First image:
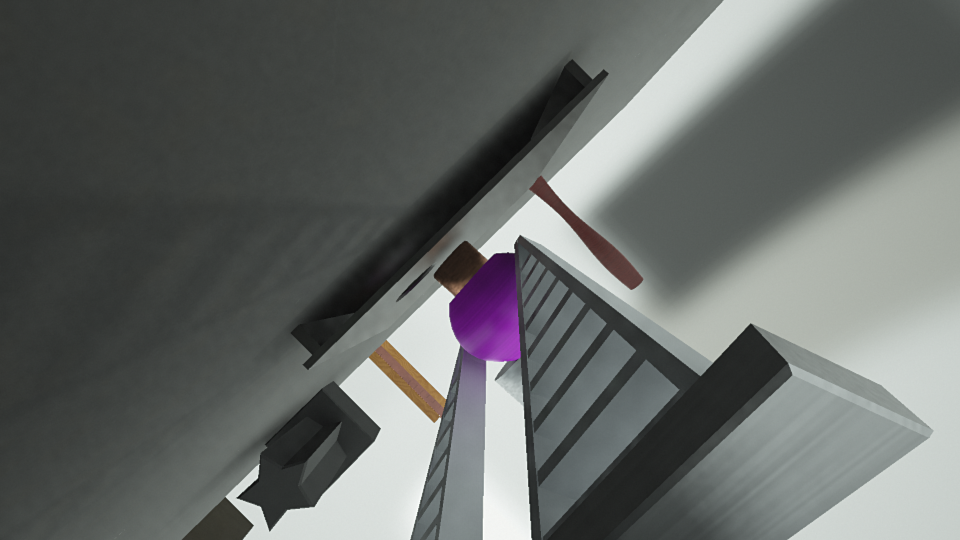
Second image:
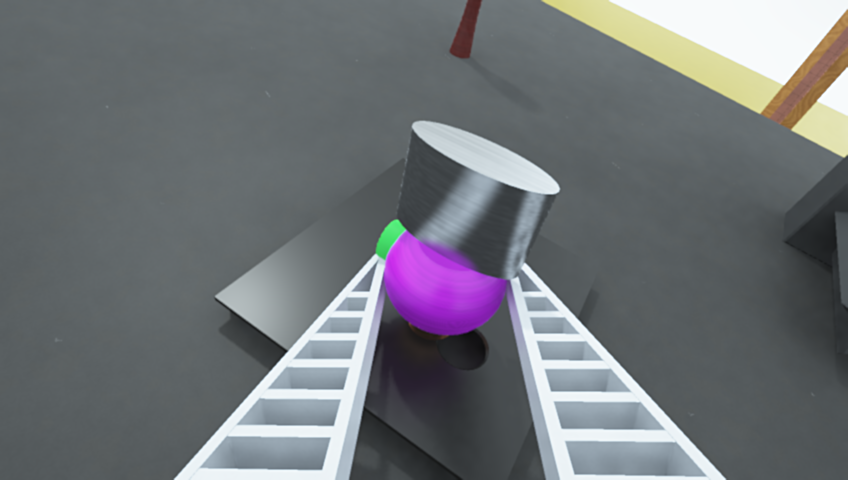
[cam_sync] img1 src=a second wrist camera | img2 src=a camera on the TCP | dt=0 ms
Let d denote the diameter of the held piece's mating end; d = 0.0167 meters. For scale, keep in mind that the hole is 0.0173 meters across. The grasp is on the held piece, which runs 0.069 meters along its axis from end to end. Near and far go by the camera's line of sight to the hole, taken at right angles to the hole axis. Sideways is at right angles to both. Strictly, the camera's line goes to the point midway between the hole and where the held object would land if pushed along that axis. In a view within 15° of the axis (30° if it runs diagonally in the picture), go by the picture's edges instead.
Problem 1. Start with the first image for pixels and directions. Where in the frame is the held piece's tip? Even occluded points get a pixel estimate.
[449, 258]
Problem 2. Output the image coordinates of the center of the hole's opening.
[416, 282]
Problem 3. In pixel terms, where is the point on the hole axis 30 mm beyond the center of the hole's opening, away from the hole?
[479, 345]
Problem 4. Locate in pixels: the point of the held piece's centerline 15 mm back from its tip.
[482, 288]
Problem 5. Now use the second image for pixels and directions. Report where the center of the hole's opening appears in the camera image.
[462, 345]
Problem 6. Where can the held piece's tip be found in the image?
[430, 320]
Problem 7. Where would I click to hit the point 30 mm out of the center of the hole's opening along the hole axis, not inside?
[491, 291]
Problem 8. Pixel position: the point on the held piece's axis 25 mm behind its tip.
[445, 273]
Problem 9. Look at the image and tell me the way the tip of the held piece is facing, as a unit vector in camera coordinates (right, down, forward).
[-0.18, 0.71, 0.68]
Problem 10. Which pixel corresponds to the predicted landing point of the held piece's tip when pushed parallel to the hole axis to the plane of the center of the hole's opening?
[429, 324]
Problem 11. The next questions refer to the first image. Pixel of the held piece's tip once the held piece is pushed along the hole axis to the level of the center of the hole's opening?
[444, 253]
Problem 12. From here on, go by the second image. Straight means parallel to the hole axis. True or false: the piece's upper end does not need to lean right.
false
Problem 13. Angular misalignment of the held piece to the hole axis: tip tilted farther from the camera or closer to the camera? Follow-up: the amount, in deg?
0.1° closer
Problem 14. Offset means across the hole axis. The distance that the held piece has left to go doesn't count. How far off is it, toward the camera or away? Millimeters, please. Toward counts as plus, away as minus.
-2 mm
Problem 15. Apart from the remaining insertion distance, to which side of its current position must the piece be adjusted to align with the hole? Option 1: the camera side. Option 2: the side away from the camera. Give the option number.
1
